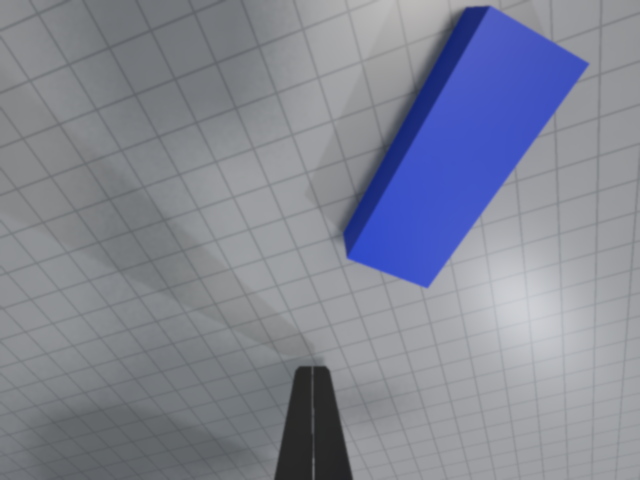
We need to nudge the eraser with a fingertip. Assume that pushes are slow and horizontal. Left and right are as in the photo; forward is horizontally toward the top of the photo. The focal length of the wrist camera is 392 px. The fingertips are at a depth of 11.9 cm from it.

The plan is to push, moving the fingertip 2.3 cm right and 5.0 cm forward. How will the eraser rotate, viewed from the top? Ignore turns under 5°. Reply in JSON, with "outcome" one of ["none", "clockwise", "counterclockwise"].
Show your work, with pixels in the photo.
The push goes from (312, 369) to (404, 222).
In the photo, it goes mostly up.
The center of mass is at (444, 163).
The push's line passes through the center of mass.
Pushing up, through the center of mass, slides it with almost no turn.
Answer: {"outcome": "none"}

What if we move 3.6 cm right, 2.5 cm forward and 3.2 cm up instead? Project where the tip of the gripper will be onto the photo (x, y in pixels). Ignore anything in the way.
(490, 402)
